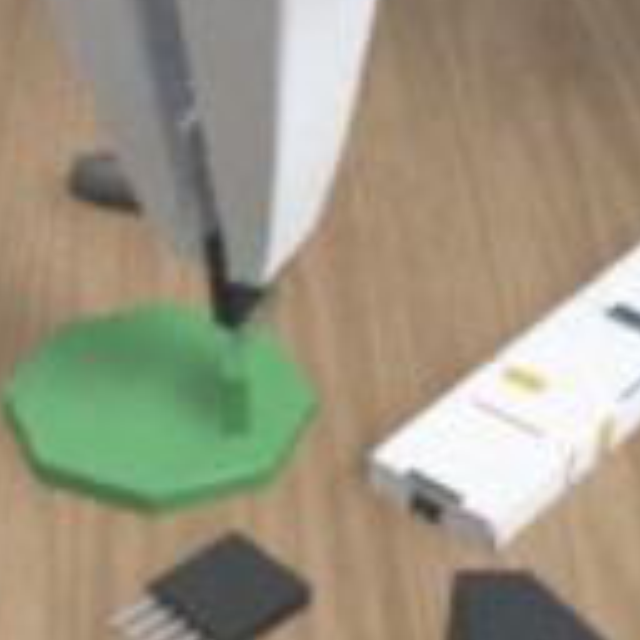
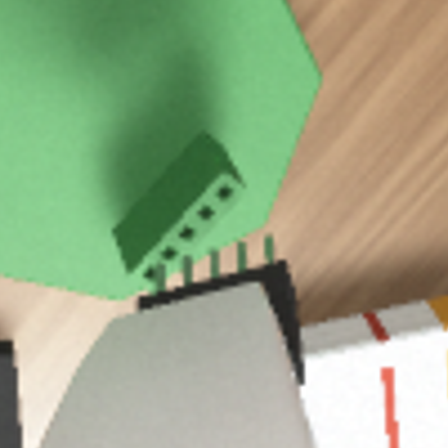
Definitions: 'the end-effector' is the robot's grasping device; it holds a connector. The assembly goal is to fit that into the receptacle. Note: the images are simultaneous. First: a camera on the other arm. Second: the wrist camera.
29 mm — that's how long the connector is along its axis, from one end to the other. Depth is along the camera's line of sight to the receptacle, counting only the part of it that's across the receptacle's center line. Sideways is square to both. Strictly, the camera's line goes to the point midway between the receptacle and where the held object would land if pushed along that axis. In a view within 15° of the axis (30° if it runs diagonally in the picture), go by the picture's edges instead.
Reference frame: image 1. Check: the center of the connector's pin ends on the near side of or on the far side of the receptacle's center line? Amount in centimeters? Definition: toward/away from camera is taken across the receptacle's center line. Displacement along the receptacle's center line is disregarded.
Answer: far side, 0.1 cm
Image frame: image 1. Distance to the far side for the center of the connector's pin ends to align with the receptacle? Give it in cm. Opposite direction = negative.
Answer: -0.1
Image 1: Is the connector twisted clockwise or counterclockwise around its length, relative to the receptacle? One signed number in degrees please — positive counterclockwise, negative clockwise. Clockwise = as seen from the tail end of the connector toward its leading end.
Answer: -31
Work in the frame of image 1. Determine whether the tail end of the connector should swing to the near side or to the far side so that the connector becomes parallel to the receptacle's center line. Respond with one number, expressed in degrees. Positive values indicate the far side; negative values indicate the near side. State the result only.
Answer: 11
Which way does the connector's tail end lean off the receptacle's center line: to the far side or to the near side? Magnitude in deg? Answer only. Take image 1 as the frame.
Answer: near side, 11°
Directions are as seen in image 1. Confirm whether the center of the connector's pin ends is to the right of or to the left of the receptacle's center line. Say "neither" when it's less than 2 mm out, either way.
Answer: right
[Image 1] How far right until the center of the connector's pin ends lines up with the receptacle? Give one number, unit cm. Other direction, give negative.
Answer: -0.3
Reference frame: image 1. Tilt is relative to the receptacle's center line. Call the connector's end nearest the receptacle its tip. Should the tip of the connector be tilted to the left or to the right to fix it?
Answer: The tip should be tilted to the left.
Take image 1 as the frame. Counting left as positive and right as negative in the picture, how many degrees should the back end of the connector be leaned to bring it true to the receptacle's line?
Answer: -5°
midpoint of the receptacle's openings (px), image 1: (238, 346)
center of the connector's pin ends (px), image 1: (256, 331)
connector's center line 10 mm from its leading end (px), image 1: (252, 291)
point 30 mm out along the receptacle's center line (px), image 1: (240, 199)
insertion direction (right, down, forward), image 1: [-0.01, 0.77, 0.63]
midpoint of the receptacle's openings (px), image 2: (187, 233)
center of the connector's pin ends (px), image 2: (214, 252)
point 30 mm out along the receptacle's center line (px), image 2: (241, 353)
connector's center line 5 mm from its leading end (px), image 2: (215, 273)
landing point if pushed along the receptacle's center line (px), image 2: (210, 242)
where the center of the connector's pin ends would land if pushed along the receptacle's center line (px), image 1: (256, 343)
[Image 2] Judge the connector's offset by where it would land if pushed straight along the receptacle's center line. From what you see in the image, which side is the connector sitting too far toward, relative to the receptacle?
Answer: The right
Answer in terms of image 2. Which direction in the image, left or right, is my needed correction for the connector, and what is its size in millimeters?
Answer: Left, 2 mm
